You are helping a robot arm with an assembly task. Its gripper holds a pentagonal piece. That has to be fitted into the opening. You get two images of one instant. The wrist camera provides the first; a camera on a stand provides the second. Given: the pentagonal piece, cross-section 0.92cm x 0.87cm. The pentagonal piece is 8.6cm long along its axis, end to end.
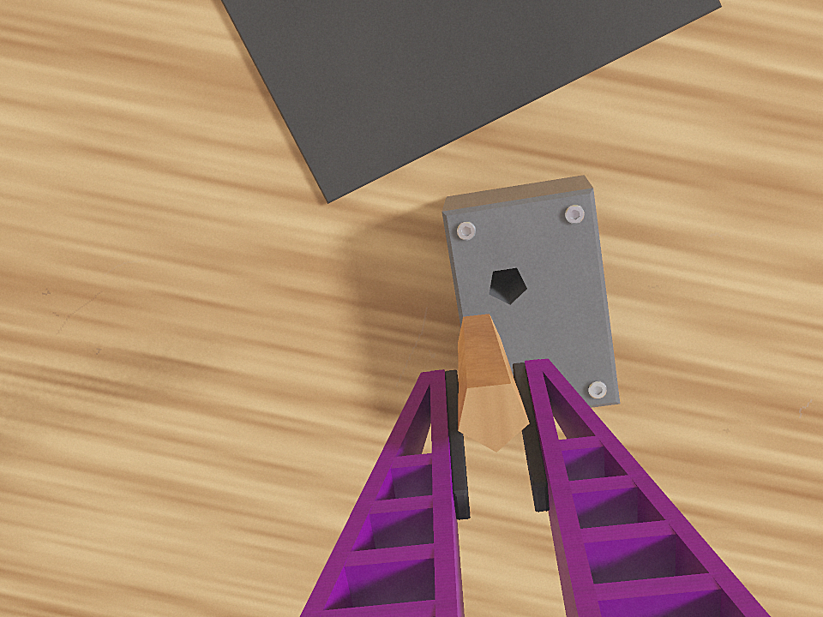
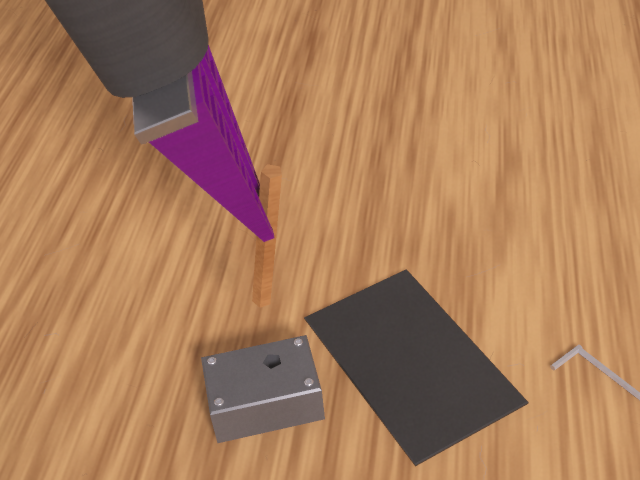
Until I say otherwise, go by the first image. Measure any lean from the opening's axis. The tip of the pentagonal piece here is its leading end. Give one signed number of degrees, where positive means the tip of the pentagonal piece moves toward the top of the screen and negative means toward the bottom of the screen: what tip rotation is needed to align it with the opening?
9
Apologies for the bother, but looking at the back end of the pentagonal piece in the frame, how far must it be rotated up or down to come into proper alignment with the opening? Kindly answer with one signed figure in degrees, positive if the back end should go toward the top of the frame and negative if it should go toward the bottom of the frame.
-9°
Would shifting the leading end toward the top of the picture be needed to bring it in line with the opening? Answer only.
yes
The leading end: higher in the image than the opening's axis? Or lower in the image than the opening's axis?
lower
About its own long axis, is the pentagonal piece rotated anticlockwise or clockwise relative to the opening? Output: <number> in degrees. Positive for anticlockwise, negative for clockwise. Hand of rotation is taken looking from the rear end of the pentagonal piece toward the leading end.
-2
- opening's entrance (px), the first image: (507, 285)
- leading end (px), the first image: (478, 333)
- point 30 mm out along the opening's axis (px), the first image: (509, 316)
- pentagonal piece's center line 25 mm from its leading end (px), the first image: (481, 349)
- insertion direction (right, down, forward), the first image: [0.07, -0.26, 0.96]
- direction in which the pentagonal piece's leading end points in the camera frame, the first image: [0.04, -0.10, 0.99]
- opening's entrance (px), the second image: (272, 361)
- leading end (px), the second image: (261, 300)
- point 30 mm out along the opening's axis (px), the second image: (265, 323)
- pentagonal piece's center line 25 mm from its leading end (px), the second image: (264, 266)
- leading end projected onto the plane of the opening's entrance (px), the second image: (270, 351)
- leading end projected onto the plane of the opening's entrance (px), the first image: (480, 288)
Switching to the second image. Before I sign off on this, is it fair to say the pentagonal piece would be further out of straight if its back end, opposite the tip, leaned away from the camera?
No
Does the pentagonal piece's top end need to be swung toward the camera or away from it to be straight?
The top end needs to be swung away from the camera.
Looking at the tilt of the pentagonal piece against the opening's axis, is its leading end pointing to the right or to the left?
left
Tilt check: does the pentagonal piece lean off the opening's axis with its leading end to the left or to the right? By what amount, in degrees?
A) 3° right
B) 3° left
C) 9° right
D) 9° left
D
